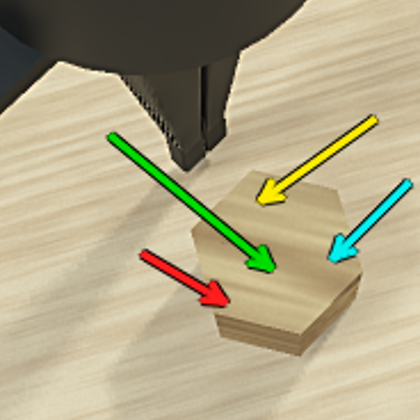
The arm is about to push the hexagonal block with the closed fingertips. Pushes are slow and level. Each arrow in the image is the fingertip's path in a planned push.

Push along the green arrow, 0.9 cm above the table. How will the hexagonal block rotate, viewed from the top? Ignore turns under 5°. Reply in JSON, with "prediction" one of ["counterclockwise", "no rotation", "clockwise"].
{"prediction": "no rotation"}
